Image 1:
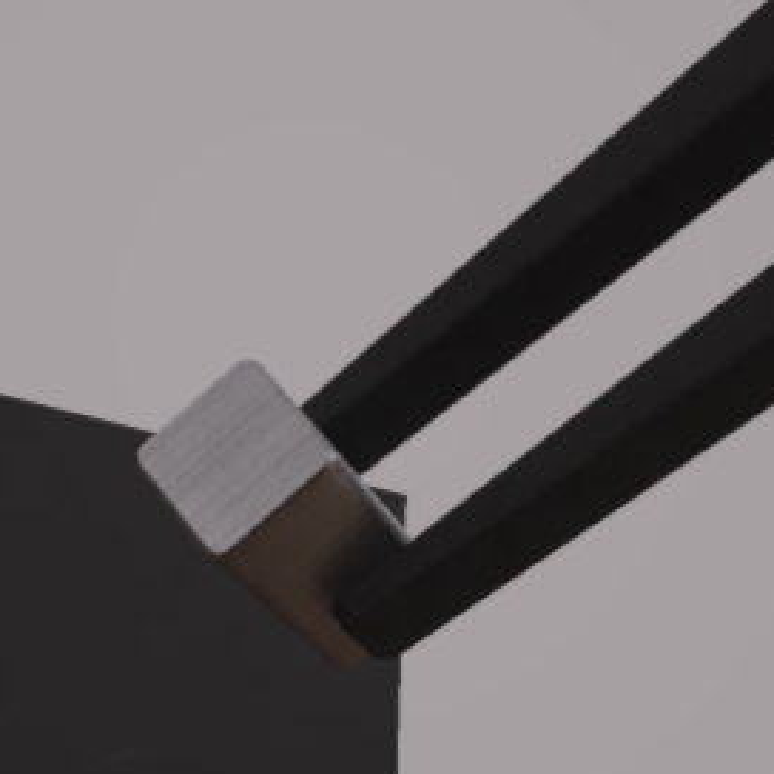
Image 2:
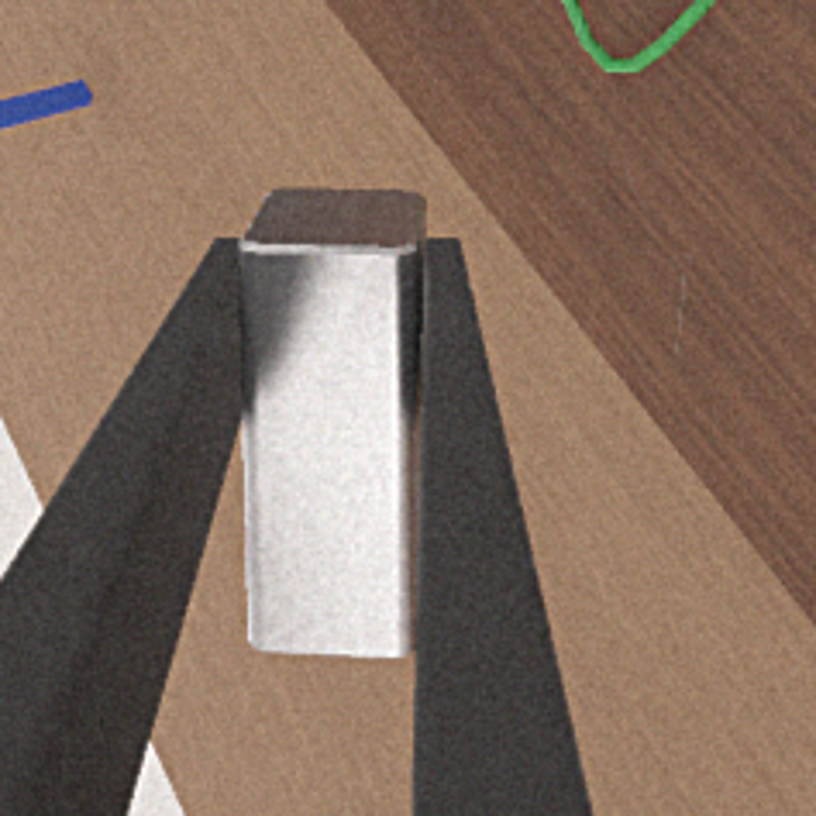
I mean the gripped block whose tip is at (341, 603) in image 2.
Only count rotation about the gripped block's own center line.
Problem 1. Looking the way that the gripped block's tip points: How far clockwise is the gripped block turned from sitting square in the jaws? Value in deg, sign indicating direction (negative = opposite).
4

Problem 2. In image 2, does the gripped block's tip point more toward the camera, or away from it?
away

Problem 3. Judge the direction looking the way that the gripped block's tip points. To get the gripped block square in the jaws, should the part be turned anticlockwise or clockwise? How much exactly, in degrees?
4° anticlockwise

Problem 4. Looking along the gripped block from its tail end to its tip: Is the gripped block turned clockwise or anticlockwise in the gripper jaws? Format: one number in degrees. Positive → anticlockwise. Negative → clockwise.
-4

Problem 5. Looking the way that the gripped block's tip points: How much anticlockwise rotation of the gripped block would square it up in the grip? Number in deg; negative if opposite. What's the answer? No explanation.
4
